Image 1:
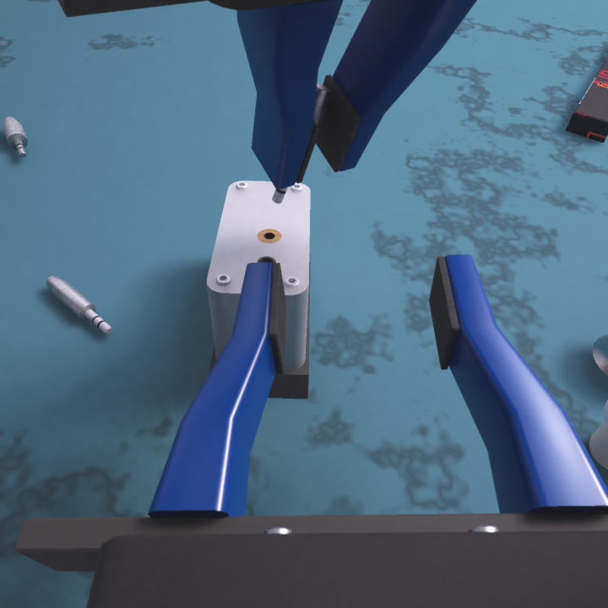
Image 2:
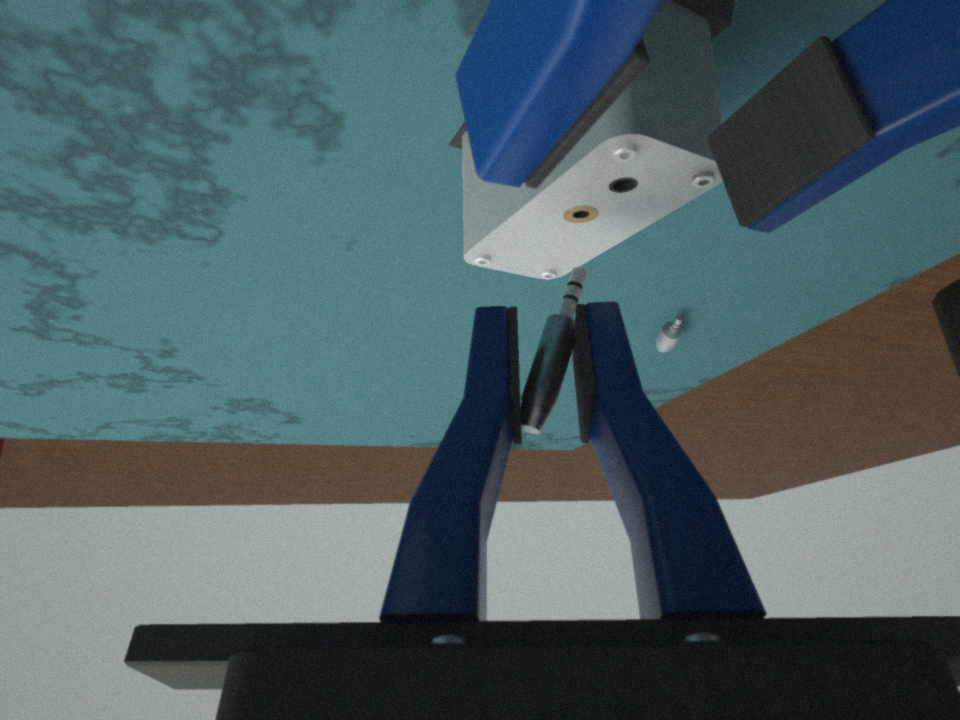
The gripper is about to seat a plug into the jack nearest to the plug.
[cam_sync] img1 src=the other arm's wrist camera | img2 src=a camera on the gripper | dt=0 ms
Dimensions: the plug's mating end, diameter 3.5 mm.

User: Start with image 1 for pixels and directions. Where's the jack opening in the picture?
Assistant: (269, 235)
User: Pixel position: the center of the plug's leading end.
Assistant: (276, 201)
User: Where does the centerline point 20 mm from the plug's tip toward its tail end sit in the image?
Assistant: (298, 148)
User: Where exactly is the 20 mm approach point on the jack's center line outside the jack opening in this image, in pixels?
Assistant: (268, 186)
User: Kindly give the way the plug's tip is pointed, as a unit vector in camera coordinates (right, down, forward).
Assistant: [-0.37, 0.72, 0.58]
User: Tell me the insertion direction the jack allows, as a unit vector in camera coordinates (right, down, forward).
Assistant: [-0.03, 0.73, 0.68]
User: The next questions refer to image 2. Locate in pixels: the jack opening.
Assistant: (580, 214)
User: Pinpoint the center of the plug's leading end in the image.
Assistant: (580, 269)
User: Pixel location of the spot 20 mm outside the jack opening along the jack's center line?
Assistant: (586, 293)
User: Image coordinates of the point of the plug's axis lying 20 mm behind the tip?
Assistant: (555, 346)
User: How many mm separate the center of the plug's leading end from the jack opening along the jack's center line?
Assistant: 15.3 mm
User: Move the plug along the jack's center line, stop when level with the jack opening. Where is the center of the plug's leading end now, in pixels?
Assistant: (576, 209)
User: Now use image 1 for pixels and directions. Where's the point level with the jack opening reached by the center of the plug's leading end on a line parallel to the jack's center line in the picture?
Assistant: (276, 239)
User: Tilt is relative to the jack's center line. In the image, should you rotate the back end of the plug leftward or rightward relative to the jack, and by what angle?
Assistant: Leftward, 20°
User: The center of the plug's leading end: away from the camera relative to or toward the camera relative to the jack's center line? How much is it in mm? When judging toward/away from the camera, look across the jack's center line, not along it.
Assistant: 1.8 mm toward
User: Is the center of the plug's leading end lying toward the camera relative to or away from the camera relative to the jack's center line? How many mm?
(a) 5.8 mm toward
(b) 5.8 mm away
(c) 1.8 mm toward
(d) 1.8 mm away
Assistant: c
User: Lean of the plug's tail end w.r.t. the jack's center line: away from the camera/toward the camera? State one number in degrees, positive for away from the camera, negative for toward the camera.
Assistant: +3
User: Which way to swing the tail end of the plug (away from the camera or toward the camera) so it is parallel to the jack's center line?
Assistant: toward
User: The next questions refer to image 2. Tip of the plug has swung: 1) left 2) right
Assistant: 2
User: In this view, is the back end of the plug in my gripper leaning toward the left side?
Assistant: Yes
